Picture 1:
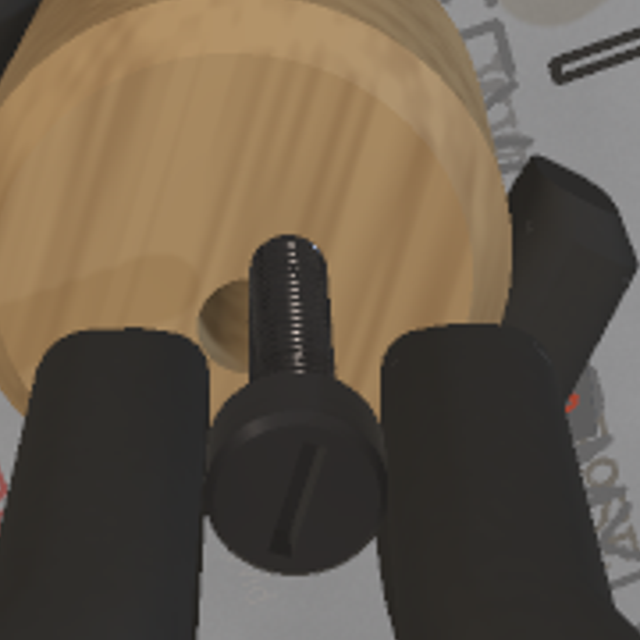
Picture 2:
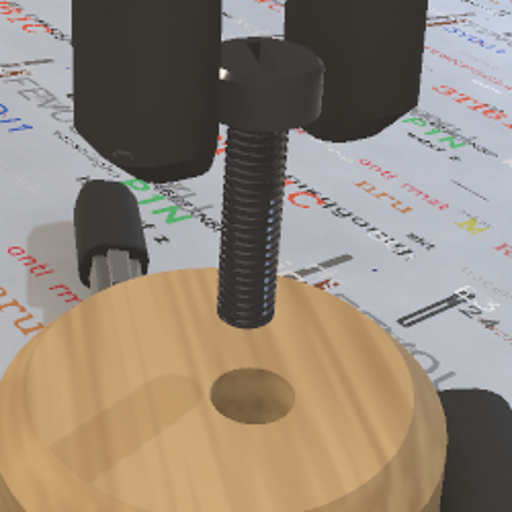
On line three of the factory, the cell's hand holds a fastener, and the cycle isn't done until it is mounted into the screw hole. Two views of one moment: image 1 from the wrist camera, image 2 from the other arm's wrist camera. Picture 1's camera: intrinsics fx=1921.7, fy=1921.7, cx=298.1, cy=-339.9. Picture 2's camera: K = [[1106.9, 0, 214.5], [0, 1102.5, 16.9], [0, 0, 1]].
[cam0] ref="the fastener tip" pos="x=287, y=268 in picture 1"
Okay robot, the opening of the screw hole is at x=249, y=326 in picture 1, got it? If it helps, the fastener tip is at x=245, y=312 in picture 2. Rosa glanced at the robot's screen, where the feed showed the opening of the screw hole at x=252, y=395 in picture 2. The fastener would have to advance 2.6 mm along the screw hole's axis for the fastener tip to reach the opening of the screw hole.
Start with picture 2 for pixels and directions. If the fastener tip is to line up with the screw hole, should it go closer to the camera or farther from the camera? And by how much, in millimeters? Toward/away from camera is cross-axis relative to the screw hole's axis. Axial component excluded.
5.1 mm closer

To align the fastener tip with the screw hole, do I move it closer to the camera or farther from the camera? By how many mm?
5.1 mm closer
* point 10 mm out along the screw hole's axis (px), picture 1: x=245, y=441
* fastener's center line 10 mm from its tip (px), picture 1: x=292, y=381
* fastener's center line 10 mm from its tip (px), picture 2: x=254, y=179
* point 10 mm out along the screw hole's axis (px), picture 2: x=259, y=259
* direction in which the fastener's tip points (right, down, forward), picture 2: [-0.05, 0.94, 0.34]
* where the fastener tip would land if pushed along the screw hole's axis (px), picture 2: x=243, y=344
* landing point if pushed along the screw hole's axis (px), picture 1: x=287, y=243

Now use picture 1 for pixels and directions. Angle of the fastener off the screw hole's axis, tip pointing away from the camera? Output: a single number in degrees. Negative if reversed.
0
